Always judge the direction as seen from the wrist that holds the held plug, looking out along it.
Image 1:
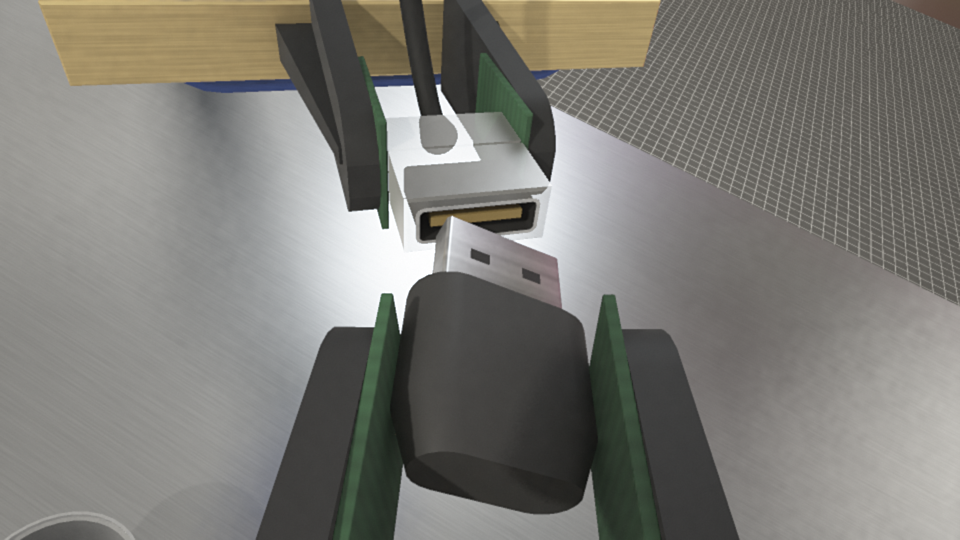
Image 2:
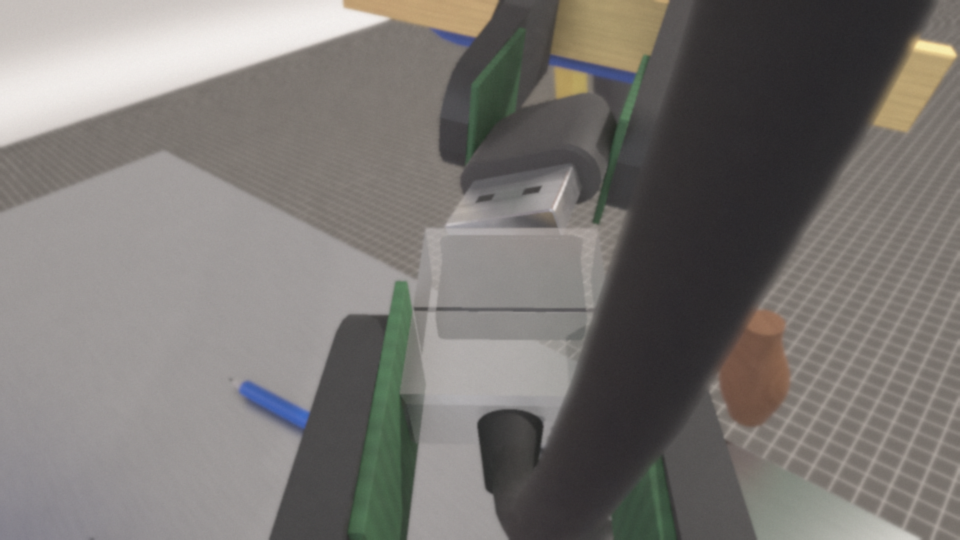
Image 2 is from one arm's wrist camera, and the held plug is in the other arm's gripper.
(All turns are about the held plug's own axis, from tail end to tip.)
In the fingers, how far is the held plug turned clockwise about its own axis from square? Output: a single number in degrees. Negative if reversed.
28
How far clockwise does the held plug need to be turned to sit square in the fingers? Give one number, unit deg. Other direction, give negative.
-28
